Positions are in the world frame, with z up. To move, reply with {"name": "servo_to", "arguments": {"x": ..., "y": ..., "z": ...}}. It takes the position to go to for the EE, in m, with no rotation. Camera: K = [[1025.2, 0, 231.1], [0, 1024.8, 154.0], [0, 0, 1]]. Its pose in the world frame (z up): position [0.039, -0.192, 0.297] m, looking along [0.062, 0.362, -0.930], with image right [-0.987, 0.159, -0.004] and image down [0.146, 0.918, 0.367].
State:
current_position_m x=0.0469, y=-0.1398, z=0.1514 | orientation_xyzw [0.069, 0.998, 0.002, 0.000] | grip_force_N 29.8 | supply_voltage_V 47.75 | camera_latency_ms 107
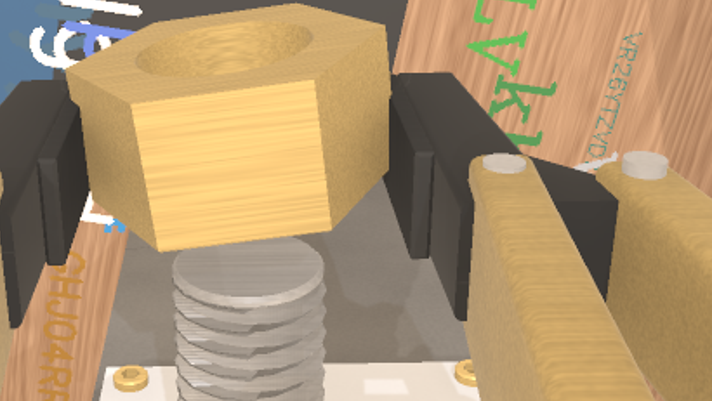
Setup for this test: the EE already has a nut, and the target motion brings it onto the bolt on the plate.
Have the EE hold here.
{"name": "servo_to", "arguments": {"x": 0.0469, "y": -0.1398, "z": 0.1514}}
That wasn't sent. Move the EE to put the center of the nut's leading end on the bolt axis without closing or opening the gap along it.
{"name": "servo_to", "arguments": {"x": 0.0465, "y": -0.1397, "z": 0.1491}}
